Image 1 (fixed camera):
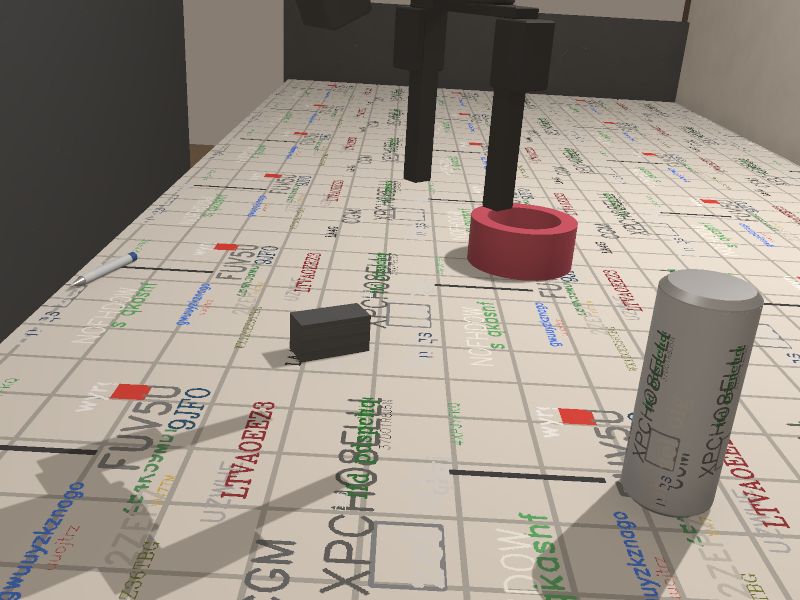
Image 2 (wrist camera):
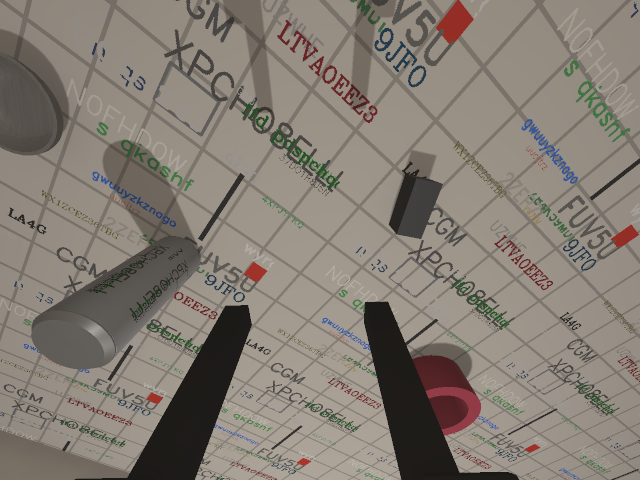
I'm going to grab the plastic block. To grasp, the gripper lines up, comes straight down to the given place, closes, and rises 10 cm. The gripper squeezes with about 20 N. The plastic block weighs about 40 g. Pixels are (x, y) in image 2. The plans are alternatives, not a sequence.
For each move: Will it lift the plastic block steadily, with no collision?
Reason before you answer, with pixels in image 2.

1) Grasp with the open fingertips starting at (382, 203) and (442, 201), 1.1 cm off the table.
Way in: clear.
The fingers overlap it by 2.0 cm from their tips.
Width at the pads: 2.9 cm
Once gripped, the pads press on it about 5° from head-on.
Weight: about 40 g
Center of mass: (413, 206), 0.3 cm horizontally from the middle of where it's gripped
The pads can hold that.
Answer: Yes

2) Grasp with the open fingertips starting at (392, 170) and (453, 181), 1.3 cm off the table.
Way in: clear.
The fingers overlap it by 1.7 cm from their tips.
Width at the pads: 2.5 cm
Once gripped, the pads press on it head-on.
Weight: about 40 g
Center of mass: (413, 206), 2.7 cm horizontally from the middle of where it's gripped
The pads can hold that.
Answer: Yes

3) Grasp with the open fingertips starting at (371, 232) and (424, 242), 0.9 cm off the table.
Way in: clear.
Between the pads: nothing. They close 0.3 cm to the side of it.
Answer: No
